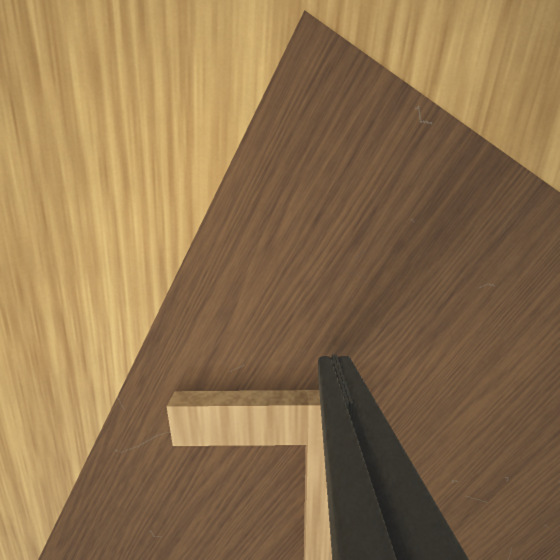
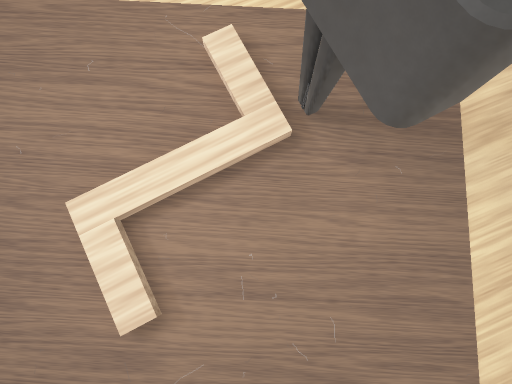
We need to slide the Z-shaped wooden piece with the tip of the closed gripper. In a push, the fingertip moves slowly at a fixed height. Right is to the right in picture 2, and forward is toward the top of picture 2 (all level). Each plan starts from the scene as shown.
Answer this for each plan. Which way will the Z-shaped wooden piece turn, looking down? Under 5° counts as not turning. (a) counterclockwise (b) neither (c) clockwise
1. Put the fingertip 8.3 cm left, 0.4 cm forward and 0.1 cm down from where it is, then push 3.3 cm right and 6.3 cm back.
c
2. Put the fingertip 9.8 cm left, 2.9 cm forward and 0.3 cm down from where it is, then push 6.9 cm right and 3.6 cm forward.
c
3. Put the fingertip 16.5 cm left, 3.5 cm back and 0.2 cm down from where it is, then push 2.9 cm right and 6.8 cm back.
a
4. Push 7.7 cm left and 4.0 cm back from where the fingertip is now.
b
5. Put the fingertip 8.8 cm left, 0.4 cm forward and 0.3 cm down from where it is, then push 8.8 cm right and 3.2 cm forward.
c
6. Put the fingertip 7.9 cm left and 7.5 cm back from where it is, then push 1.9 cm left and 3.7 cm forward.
b
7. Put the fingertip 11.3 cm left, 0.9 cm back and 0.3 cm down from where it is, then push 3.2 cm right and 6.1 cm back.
b
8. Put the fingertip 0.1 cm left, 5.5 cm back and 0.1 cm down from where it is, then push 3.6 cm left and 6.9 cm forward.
a
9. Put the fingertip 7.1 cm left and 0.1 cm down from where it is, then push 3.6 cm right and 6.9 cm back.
c
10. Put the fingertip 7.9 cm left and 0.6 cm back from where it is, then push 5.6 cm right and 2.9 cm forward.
c
